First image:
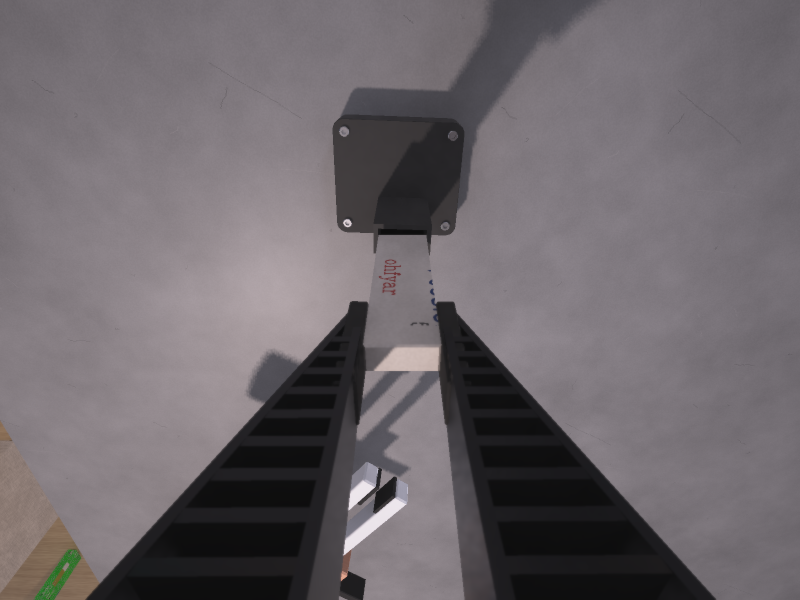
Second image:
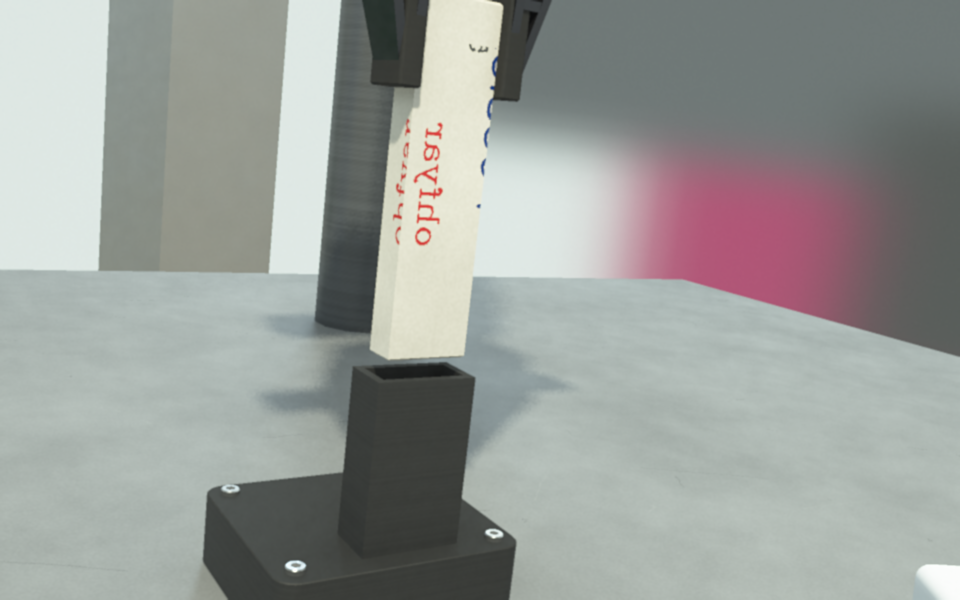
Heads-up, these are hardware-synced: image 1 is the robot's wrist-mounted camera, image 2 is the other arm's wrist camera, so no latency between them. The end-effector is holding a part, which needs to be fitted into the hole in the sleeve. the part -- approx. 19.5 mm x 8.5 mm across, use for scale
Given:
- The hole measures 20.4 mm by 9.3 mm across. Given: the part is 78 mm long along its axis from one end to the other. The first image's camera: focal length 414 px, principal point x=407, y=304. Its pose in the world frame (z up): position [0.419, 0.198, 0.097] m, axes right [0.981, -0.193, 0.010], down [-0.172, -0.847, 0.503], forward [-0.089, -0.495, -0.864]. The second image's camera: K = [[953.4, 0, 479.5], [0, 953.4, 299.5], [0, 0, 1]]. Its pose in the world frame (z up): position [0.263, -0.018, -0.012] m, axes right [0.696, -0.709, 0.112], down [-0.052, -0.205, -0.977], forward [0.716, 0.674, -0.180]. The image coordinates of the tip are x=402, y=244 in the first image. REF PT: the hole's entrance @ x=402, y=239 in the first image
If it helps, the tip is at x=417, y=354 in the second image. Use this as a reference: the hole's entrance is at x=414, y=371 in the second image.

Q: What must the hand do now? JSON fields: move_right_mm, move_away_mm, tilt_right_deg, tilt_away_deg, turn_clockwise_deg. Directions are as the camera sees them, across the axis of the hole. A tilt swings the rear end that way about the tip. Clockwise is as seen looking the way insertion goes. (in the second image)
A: {"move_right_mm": -0.2, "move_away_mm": 0.2, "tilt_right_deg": 0, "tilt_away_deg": 0, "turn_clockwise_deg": 2}
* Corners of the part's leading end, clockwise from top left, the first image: x=379, y=235, x=424, y=235, x=424, y=252, x=380, y=252
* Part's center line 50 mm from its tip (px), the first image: x=402, y=304
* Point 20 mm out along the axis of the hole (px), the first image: x=402, y=259
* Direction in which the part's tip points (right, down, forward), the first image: [-0.01, -0.50, 0.86]
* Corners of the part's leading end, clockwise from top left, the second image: x=373, y=352, x=443, y=349, x=460, y=357, x=388, y=360
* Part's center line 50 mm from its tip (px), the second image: x=440, y=130
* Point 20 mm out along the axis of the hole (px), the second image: x=423, y=284
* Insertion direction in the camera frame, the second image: [-0.11, 0.98, 0.18]
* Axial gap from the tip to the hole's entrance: 4.1 mm
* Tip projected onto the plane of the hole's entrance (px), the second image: x=415, y=372
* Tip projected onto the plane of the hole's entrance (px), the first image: x=402, y=240
